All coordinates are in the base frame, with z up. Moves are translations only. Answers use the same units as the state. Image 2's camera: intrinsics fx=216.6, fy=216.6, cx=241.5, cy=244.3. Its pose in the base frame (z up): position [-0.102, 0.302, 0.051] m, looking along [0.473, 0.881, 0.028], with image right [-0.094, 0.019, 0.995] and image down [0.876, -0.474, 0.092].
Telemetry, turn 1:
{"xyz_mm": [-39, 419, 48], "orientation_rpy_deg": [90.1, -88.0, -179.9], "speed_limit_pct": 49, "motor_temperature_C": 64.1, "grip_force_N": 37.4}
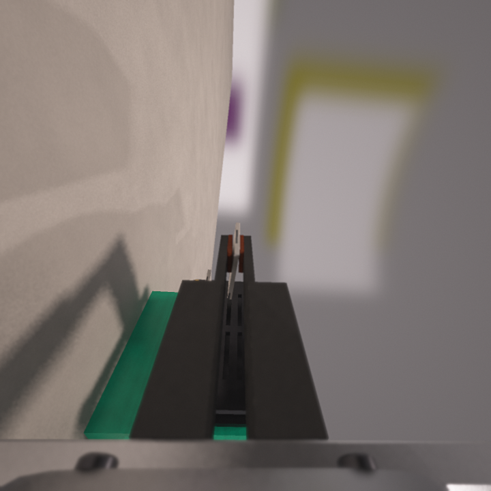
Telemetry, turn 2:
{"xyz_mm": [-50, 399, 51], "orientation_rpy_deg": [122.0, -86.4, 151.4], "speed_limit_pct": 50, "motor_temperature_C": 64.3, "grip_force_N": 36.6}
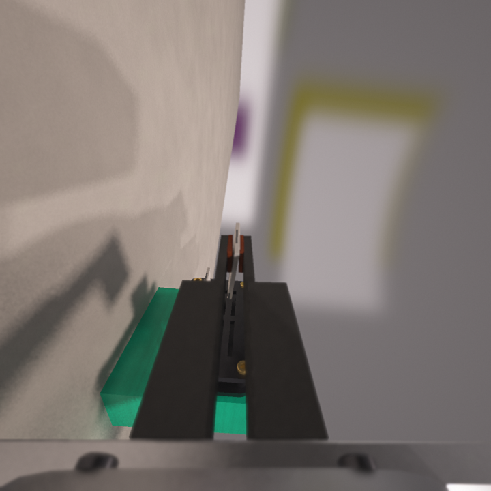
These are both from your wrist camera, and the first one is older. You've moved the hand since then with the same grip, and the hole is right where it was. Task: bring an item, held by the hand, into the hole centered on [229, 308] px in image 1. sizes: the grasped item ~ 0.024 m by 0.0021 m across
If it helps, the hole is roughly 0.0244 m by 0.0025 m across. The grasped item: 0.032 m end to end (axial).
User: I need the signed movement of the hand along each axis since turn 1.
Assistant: [-11, -20, 3]
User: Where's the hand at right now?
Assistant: [-50, 399, 51]
